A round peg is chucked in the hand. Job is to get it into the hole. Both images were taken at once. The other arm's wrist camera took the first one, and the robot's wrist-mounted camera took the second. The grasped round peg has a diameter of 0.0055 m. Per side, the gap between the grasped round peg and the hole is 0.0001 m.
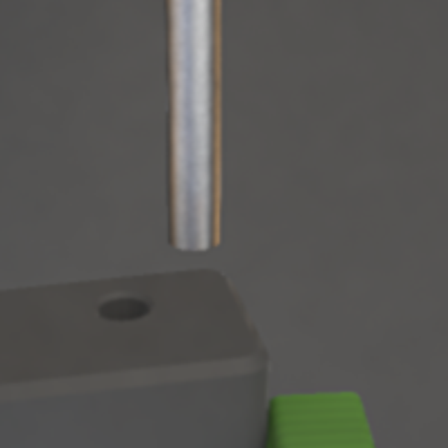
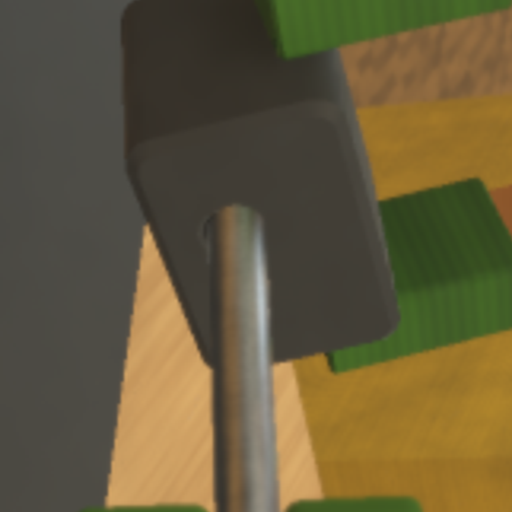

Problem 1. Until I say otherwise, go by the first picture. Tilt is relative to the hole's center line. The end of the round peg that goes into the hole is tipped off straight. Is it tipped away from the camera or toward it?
toward

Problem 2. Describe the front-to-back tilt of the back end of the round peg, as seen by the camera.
Leaning away from the camera

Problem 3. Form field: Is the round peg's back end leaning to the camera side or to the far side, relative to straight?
The back end leans 2° to the far side.

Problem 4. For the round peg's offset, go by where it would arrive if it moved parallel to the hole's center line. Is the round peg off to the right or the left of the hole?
It's off to the right.

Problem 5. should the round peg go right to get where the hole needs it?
no

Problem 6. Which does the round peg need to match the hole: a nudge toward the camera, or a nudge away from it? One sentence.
It needs a nudge away from the camera.

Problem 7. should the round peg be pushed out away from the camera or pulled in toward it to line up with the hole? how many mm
pushed out away from the camera, 1 mm
